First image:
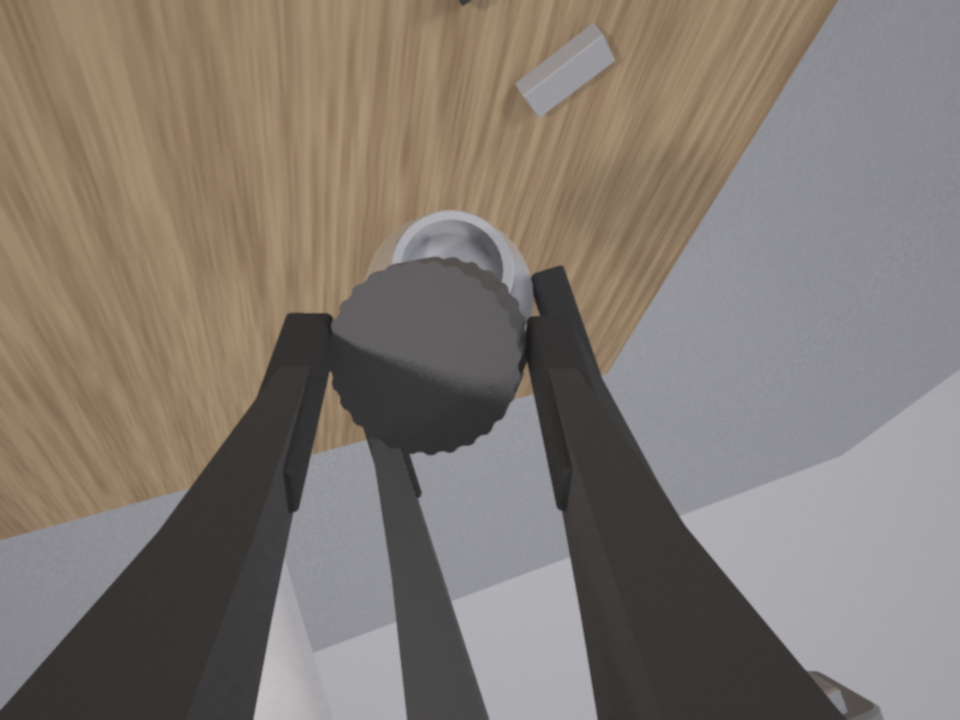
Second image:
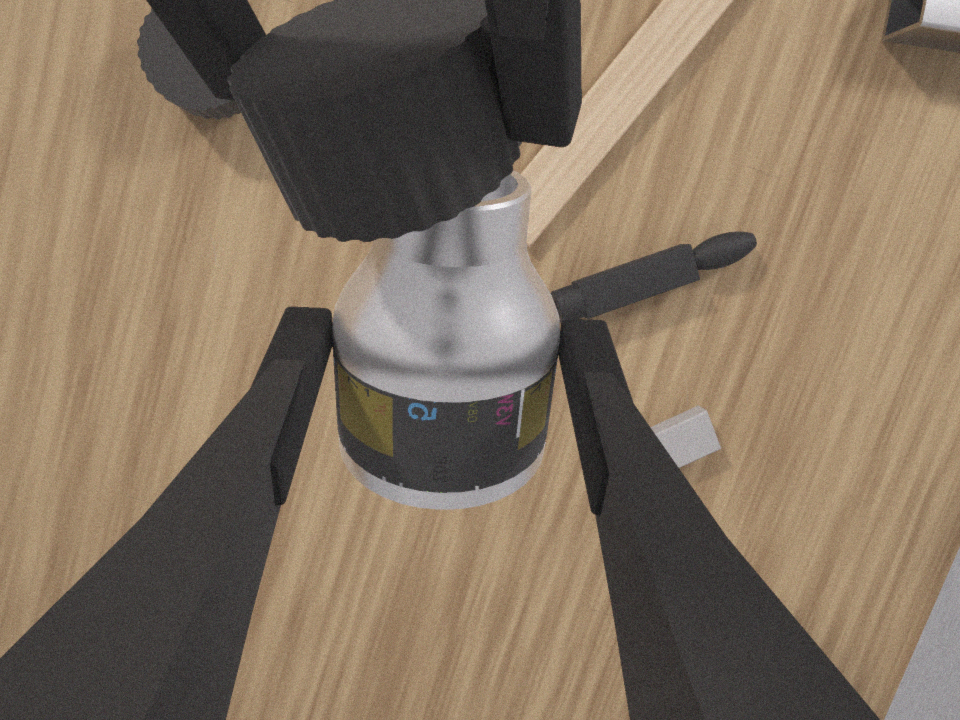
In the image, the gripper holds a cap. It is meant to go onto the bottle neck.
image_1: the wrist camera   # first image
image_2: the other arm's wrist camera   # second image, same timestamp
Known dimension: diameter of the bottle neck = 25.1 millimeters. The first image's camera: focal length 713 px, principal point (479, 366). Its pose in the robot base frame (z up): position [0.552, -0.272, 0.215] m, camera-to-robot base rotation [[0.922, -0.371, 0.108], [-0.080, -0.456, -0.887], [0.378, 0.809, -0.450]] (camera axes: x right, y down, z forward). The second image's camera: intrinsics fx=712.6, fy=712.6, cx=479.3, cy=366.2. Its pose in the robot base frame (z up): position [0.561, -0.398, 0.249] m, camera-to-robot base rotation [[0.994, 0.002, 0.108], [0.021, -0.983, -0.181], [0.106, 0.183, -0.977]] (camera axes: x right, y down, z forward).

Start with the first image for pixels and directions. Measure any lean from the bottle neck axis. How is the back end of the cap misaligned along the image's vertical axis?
Tilted down
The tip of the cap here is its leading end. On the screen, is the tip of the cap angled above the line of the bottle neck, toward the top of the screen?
Yes
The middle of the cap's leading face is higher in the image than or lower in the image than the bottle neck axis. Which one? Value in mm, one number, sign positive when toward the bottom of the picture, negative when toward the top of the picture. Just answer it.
+15.9
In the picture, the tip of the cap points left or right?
right
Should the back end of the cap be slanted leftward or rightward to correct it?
It should be slanted rightward.
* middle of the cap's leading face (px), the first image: (443, 343)
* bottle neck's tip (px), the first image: (452, 269)
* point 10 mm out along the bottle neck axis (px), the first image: (453, 255)
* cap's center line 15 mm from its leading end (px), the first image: (426, 357)
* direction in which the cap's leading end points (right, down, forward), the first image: [0.14, -0.19, 0.97]
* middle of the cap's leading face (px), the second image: (404, 167)
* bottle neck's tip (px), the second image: (453, 179)
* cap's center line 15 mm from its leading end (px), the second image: (366, 59)
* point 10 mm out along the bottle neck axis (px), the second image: (455, 114)
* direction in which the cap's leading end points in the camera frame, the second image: [0.23, 0.68, 0.70]
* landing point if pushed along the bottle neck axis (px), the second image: (403, 210)
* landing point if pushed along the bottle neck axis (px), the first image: (442, 348)
